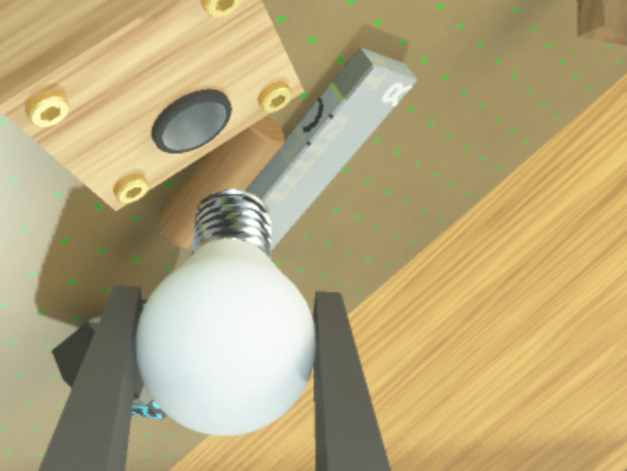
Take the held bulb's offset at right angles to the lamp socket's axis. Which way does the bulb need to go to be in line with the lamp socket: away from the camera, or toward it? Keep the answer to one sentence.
It needs to go away from the camera.
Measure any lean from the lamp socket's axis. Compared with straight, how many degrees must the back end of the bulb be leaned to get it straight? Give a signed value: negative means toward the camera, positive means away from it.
+29°
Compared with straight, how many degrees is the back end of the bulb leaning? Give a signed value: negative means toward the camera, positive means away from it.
-29°
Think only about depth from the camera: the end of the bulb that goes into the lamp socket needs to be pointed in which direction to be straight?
Toward the camera
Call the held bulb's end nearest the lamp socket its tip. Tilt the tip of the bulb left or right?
Left
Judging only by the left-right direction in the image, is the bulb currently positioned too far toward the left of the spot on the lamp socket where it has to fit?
Yes
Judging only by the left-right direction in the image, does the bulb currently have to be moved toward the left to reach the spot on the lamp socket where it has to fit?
No
